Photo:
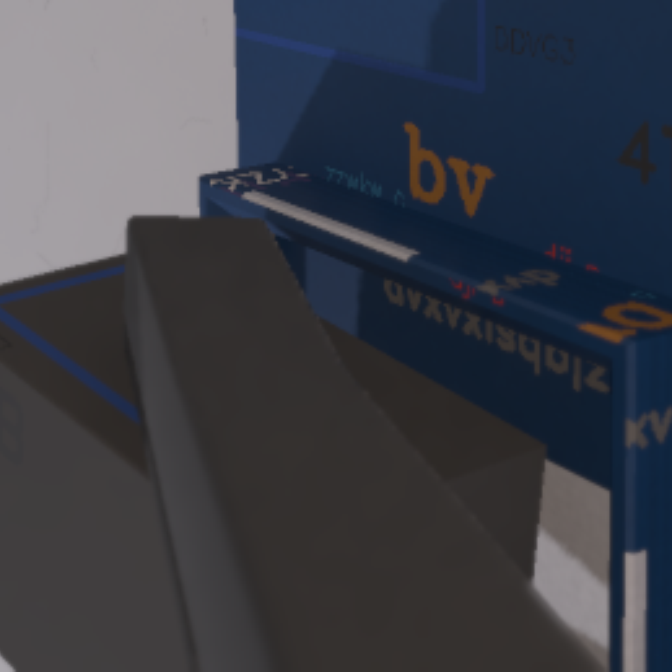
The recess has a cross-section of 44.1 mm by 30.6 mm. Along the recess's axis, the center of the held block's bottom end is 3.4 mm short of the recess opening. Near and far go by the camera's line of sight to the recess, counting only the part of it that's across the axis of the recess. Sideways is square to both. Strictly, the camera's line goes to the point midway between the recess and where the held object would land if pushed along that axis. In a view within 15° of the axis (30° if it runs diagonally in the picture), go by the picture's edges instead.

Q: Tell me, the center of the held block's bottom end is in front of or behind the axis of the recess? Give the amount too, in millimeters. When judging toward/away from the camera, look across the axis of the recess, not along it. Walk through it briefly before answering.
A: Leading end at (333, 476), recess at (377, 463)
Gap along the axis ≈ 3.4 mm
Pushed straight in, it lands at (366, 467)
Its miss has a component of 12.6 px away from the viewer
Scale that way ≈ 7.05 px/mm
Offset = 12.6 / 7.05 = 1.8 mm
=> 1.8 mm behind
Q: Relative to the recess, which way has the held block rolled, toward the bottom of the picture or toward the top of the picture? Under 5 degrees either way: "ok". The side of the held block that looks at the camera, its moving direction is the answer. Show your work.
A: Across its leading end, its midline runs from (324, 617) to (342, 327)
Matched to the recess, that would run from (338, 627) to (328, 320)
So it's rolled about 7° toward the bottom of the picture
=> down
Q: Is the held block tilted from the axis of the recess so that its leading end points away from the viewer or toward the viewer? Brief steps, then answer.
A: Leading end at (333, 476)
20 mm back along its center line: (138, 542)
If it were straight, that would be at (127, 529)
The difference has a component of 6.7 px toward the viewer
At about 5.82 px/mm, that's 6.7 / 5.82 = 1.2 mm
Its tail end leans asin(1.2 / 20) = 3° that way, so its leading end points away from the viewer
=> away
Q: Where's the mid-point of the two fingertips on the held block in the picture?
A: (183, 495)
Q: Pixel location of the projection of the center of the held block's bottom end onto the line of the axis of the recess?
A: (344, 471)
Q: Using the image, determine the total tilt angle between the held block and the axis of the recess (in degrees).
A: 5
